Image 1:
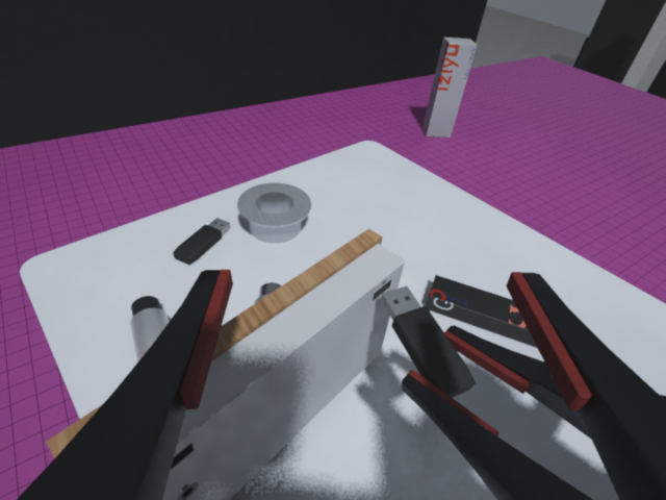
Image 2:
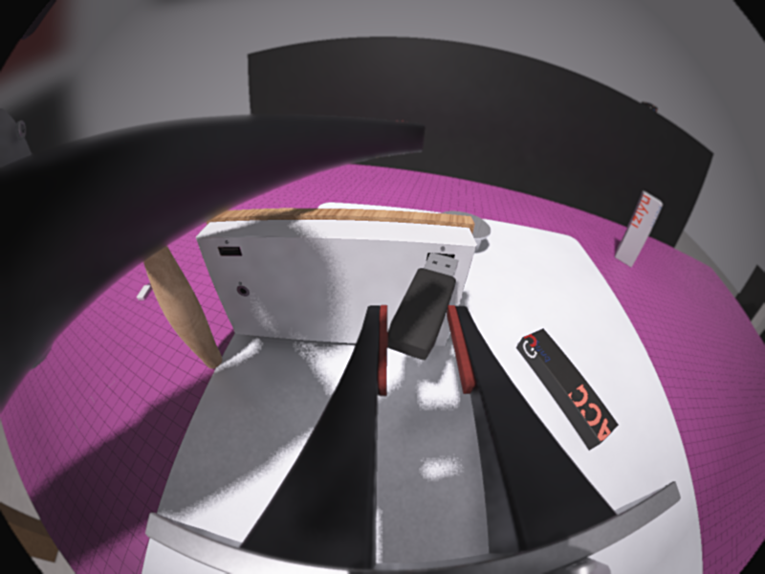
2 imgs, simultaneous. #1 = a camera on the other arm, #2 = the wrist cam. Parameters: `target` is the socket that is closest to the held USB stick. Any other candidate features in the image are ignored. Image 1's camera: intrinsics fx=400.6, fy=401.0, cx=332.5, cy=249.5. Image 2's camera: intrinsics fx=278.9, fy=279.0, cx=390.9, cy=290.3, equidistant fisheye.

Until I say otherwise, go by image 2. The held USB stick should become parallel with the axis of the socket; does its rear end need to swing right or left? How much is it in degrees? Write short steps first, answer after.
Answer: Tip at [444, 259]
30 mm back along its center line: [422, 312]
If it were straight, that would be at [457, 312]
The difference has a component of 34.6 px left
At about 2.97 px/mm, that's 34.6 / 2.97 = 11.6 mm
Its rear end leans asin(11.6 / 30) = 23° that way, so its tip points right
Final answer: right, 23°
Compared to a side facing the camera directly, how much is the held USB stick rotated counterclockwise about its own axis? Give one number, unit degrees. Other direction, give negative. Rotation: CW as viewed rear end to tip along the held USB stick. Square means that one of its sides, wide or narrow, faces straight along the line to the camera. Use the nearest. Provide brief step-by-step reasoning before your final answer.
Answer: Across its tip, its midline runs from [430, 256] to [458, 263]
Square to the camera, that would run from [430, 254] to [457, 265]
So it's rolled about 10° counterclockwise
Final answer: 10
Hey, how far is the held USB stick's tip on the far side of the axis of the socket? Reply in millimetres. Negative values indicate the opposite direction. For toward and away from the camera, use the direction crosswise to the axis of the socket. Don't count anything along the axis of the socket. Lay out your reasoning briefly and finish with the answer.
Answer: Image 2: tip at [444, 259], socket at [440, 257]
Image 1: tip at [393, 292], socket at [382, 290]
Let g be the gap along the axis, d the offset away from image 2's camera, and s the offset to the right in image 2
s ≈ 1.2 mm
In image 2 it looks 1.2 mm out along the axis: 0.59 g + 0.81 d - 0.01 s = 1.2
In image 1 it looks 4.4 mm out along the axis: 0.94 g + 0.31 d + 0.11 s = 4.4
Solving: g = 5.3 mm, d = -2.4 mm
Final answer: -2.4
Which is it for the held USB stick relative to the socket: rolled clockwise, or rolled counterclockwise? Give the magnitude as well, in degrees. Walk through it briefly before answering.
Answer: Across its tip, its midline runs from [430, 256] to [458, 263]
Matched to the socket, that would run from [430, 255] to [458, 264]
So it's rolled about 2° counterclockwise
Final answer: counterclockwise, 2°
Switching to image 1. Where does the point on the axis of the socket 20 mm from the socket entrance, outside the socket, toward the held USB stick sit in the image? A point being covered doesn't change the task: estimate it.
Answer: [421, 317]
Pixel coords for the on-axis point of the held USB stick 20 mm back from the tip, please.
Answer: [419, 332]
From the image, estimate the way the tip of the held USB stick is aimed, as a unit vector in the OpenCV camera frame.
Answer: [-0.40, -0.70, 0.58]
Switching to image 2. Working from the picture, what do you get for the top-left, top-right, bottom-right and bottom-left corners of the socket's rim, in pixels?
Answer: [427, 252], [455, 254], [453, 263], [425, 261]
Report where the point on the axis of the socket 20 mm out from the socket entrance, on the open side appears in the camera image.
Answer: [448, 288]
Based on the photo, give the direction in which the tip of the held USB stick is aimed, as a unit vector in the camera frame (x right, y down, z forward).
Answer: [0.38, -0.67, 0.64]
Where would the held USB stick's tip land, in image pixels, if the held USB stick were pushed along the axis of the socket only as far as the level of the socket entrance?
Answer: [442, 252]
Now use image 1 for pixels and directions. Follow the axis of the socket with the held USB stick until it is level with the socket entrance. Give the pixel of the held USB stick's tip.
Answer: [383, 285]
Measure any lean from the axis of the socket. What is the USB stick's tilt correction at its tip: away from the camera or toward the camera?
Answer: The tip needs 10° toward the camera.
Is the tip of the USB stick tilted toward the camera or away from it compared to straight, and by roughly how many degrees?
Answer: Away from the camera, 10°
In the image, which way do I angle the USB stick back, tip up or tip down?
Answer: Tip down
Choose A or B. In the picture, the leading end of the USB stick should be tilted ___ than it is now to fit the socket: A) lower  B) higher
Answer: A
